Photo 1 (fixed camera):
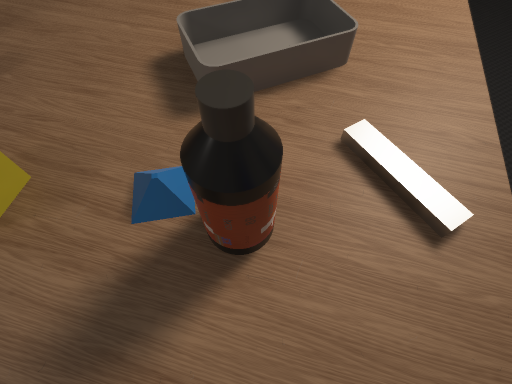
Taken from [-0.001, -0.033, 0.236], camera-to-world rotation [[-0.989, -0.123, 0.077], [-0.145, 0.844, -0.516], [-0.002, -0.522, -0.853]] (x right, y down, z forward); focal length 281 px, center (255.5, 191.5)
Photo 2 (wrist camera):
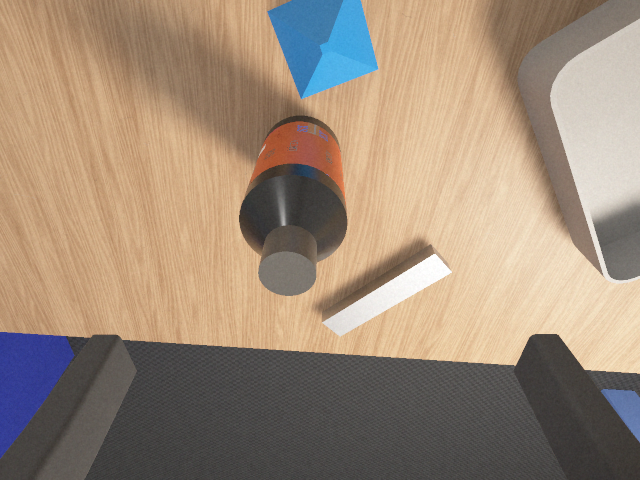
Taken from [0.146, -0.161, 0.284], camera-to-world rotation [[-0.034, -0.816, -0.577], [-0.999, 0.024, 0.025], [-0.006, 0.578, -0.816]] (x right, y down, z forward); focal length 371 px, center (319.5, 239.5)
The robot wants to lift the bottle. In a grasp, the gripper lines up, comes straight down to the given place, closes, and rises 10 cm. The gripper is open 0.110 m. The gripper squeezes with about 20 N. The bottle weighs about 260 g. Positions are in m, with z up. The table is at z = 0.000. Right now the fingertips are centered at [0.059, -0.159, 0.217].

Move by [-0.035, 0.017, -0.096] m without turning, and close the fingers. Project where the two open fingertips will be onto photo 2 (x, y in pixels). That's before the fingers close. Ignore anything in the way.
[193, 250] and [394, 249]

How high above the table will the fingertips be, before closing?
0.121 m

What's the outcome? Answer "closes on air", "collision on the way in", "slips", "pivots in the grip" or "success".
success
